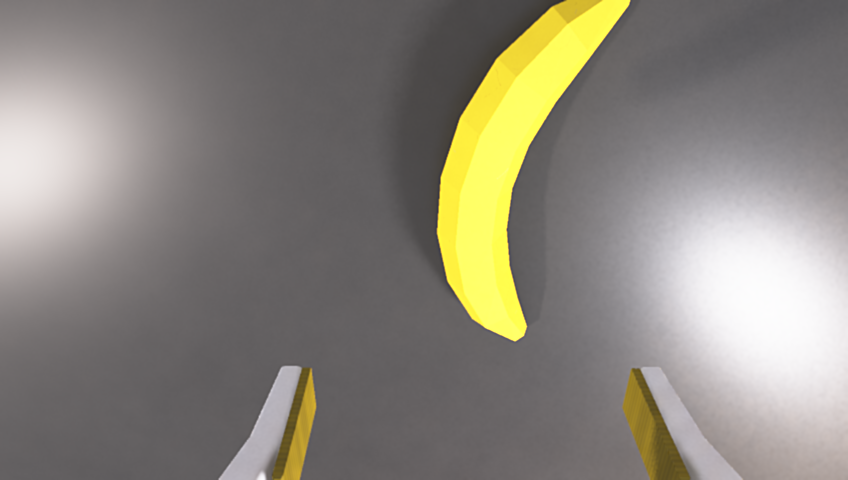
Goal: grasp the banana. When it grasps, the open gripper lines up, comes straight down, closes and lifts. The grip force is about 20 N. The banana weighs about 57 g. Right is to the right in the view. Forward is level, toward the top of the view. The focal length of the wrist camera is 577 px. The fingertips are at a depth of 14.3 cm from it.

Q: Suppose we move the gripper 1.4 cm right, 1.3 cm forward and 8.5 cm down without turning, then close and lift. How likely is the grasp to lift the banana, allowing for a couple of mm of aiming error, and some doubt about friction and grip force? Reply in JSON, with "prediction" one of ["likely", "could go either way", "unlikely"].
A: {"prediction": "unlikely"}
